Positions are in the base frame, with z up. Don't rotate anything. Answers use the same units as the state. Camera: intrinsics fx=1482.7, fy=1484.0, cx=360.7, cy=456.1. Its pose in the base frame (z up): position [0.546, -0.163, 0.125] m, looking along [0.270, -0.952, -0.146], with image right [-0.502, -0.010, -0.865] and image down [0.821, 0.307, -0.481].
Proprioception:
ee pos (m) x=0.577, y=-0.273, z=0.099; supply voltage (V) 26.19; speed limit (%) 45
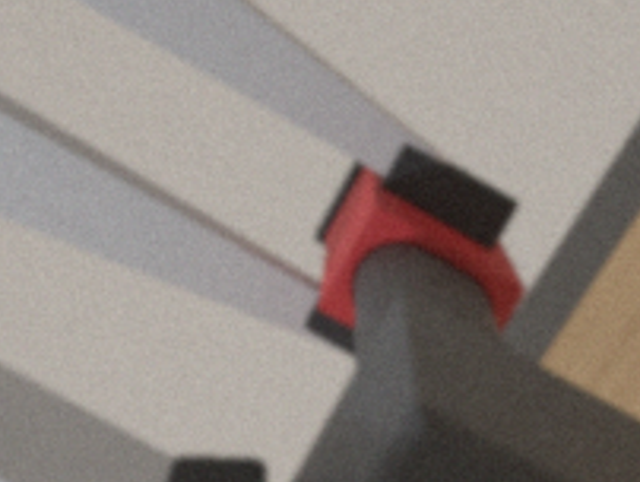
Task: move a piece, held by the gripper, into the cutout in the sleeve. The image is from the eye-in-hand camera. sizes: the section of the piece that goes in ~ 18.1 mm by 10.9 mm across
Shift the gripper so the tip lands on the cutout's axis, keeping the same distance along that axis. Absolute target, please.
x=0.577, y=-0.273, z=0.099
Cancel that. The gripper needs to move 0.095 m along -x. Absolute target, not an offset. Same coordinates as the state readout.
x=0.482, y=-0.273, z=0.099
